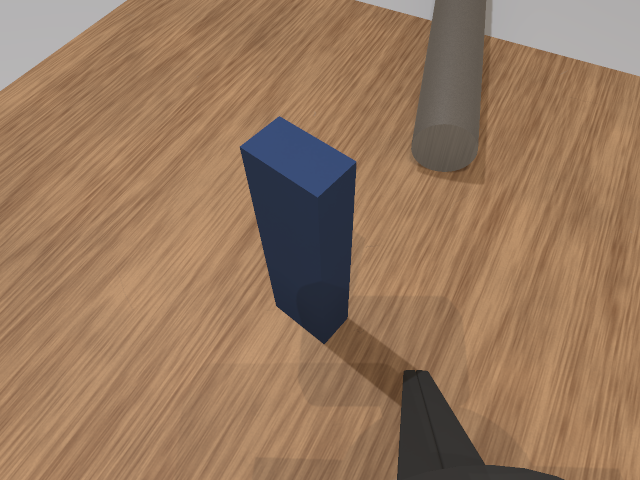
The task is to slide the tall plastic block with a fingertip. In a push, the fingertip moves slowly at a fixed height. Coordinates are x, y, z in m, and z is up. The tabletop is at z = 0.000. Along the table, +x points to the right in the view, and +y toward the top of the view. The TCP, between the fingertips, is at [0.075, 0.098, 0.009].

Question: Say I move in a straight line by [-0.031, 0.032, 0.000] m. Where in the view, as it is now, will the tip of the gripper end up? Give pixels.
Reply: [328, 296]

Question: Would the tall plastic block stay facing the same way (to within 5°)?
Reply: No.
